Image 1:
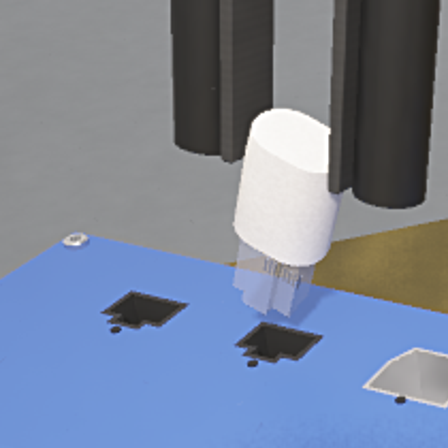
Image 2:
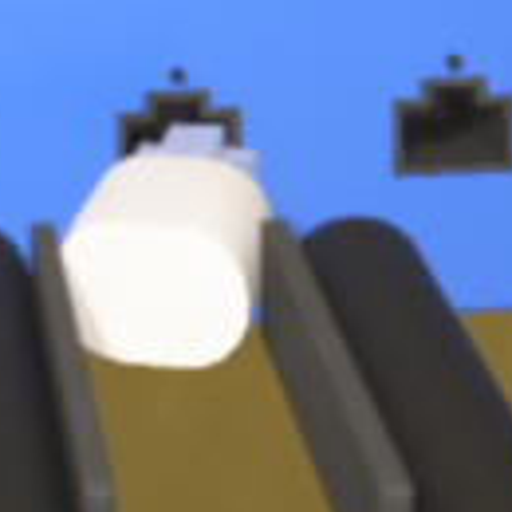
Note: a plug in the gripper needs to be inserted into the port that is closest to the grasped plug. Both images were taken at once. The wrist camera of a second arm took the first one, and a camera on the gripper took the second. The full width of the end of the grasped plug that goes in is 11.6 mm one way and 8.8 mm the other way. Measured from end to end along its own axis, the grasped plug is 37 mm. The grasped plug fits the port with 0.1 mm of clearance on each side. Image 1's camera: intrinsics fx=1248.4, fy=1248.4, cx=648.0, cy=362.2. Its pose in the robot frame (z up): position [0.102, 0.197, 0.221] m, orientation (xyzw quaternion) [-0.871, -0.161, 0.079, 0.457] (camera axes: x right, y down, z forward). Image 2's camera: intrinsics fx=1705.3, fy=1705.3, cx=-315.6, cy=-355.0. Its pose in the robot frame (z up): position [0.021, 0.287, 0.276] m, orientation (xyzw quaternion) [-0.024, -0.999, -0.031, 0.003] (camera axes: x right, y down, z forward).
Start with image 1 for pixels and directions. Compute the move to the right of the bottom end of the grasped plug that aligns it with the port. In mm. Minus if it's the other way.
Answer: 0

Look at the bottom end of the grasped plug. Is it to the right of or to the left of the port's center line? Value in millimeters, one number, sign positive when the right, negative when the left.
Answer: 0
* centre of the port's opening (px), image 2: (179, 148)

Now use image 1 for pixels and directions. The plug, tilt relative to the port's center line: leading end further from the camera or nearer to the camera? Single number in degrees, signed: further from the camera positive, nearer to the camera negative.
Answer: +20

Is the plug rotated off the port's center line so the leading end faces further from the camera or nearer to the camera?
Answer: further
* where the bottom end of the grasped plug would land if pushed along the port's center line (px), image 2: (168, 138)
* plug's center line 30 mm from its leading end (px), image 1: (294, 173)
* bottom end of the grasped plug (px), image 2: (200, 178)
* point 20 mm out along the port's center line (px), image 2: (237, 219)
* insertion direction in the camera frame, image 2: [-0.01, -0.06, 1.00]
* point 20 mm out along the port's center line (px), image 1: (261, 248)

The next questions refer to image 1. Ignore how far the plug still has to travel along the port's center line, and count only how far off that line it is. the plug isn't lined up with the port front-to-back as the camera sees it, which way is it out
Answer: forward, toward the camera

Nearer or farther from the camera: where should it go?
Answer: farther
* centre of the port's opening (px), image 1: (279, 340)
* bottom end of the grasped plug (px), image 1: (270, 291)

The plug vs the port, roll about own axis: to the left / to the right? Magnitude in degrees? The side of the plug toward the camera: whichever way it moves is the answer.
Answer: right, 2 deg
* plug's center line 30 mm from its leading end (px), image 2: (160, 267)
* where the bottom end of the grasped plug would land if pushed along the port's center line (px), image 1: (280, 345)
